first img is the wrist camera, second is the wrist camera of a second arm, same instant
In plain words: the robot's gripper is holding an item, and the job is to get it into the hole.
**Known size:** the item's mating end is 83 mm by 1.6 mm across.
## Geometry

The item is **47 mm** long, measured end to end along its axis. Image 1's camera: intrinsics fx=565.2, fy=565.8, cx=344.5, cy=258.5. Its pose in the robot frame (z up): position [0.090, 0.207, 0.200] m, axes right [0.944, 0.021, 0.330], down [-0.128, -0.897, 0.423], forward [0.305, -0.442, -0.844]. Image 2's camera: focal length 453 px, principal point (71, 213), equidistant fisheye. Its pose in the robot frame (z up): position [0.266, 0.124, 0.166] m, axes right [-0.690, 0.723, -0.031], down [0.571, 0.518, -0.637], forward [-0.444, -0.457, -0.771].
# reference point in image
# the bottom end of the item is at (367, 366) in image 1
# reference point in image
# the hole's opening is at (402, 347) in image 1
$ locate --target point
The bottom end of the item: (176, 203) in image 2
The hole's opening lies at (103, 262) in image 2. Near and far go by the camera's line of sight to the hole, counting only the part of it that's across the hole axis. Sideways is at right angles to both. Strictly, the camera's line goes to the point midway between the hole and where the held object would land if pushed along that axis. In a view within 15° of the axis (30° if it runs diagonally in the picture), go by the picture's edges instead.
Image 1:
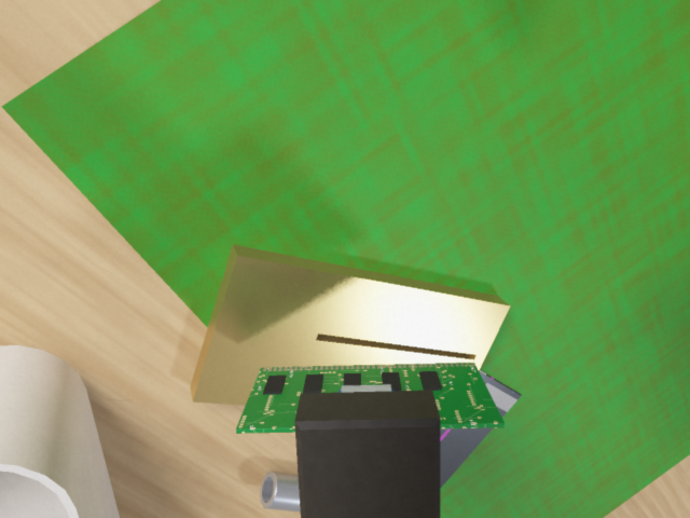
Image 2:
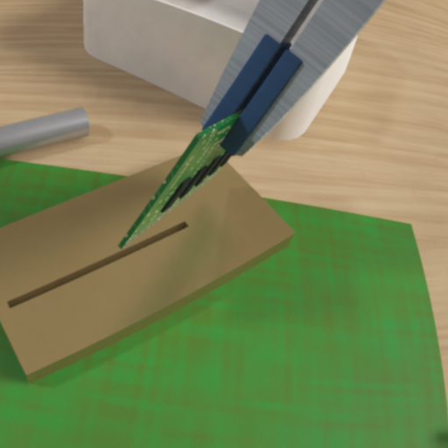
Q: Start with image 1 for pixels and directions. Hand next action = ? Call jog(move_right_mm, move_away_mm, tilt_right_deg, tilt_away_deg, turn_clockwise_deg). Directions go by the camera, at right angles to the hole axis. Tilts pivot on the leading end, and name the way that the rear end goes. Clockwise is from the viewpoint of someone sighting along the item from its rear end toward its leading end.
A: jog(16.4, 25.0, 11, 22, 21)
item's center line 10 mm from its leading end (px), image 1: (367, 377)
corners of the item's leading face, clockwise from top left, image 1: (265, 367), (469, 361), (469, 365), (266, 370)
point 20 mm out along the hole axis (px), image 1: (421, 374)
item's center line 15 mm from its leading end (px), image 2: (197, 176)
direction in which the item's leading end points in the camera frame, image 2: [-0.37, 0.66, 0.65]
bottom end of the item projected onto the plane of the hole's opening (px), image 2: (168, 240)
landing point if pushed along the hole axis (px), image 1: (346, 333)
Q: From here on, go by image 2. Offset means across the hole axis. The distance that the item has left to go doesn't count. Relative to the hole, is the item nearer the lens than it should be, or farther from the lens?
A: Farther
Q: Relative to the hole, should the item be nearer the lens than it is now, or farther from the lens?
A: Nearer
